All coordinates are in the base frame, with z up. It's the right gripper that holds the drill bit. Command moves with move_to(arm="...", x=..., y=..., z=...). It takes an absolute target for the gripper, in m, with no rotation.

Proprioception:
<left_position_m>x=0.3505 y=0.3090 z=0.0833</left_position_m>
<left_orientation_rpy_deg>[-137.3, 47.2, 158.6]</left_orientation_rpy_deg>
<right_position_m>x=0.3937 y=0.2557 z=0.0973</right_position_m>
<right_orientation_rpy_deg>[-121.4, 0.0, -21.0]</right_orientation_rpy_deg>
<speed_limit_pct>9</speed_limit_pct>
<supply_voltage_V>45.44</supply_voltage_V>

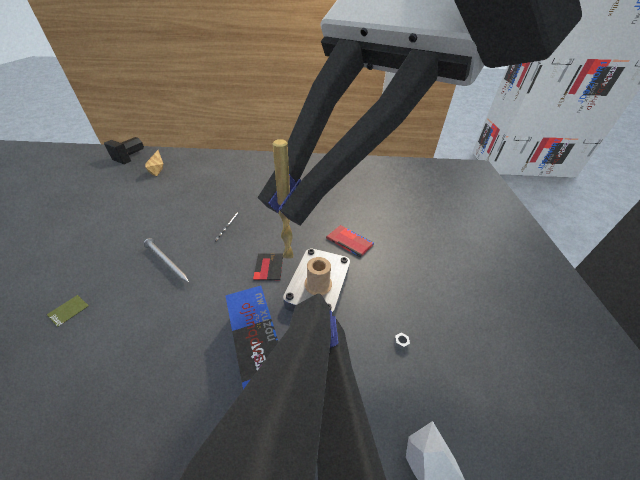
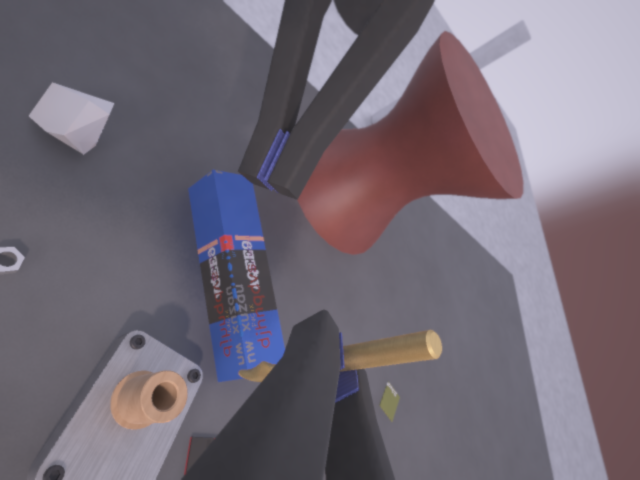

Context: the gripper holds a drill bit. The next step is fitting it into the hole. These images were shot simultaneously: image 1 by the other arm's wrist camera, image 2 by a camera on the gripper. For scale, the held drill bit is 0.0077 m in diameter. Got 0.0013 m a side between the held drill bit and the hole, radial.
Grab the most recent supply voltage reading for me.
45.44 V
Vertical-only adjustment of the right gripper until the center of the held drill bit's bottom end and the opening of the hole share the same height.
move_to(arm="right", x=0.3937, y=0.2557, z=0.0779)
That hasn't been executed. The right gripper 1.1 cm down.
move_to(arm="right", x=0.3937, y=0.2557, z=0.0863)
